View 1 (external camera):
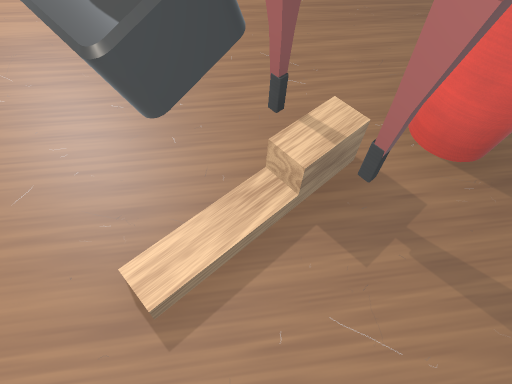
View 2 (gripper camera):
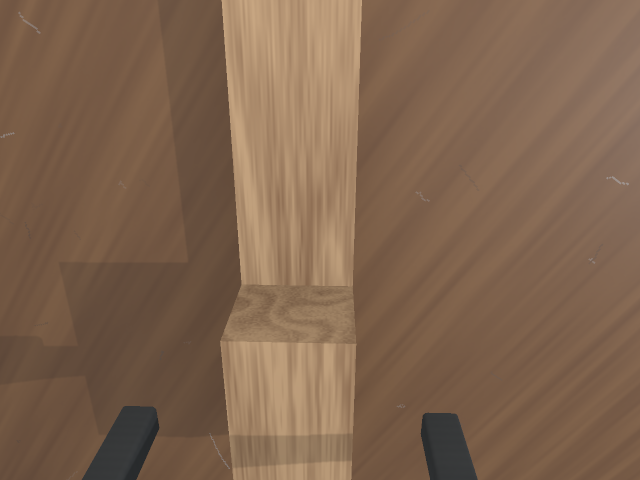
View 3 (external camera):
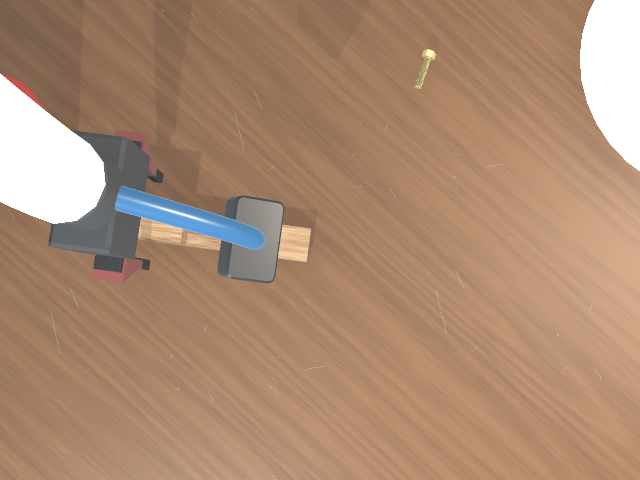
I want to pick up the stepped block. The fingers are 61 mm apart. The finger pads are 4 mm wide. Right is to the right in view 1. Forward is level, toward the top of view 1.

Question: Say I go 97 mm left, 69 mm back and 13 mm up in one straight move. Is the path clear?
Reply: Yes.
